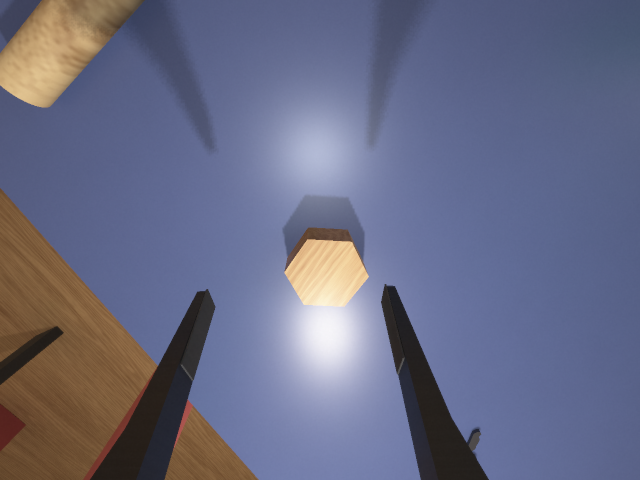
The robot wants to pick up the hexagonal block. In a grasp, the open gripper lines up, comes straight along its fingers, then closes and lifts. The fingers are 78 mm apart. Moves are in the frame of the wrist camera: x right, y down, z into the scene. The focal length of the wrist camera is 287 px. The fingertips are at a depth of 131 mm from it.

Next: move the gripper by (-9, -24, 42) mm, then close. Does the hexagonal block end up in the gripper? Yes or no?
No

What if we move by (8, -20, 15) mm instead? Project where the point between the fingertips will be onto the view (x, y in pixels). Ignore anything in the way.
(316, 251)

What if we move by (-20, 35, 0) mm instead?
(253, 373)

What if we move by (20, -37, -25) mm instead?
(345, 209)

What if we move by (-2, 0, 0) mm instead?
(294, 296)

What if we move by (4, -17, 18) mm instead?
(307, 256)

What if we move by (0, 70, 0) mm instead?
(297, 449)

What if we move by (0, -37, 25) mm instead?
(301, 219)

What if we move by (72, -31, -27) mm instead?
(490, 226)
